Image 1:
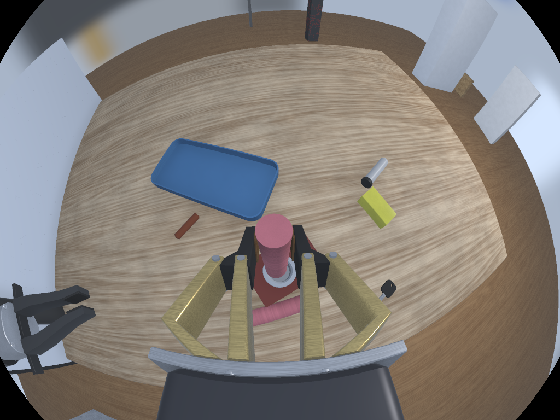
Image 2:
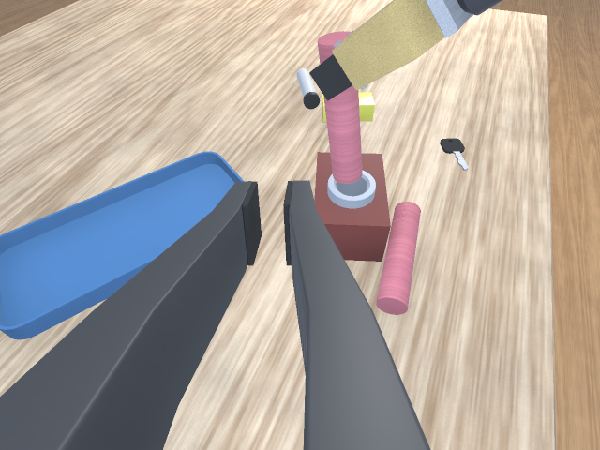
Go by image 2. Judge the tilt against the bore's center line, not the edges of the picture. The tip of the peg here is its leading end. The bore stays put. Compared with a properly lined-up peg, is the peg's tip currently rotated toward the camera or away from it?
The tip is rotated 4° toward the camera.
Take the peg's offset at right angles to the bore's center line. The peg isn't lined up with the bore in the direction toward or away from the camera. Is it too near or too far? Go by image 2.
Too near
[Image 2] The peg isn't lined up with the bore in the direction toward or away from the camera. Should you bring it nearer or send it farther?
Farther
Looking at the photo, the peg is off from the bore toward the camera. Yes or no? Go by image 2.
Yes
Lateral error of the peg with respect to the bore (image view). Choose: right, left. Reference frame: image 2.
Left
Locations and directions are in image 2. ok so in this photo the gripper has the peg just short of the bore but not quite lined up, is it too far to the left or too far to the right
too far to the left
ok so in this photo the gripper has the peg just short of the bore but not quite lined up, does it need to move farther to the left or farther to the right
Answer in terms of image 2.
farther to the right
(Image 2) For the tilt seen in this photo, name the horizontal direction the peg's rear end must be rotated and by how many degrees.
Right, 8°
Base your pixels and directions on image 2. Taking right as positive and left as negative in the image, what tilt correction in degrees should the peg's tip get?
-8°
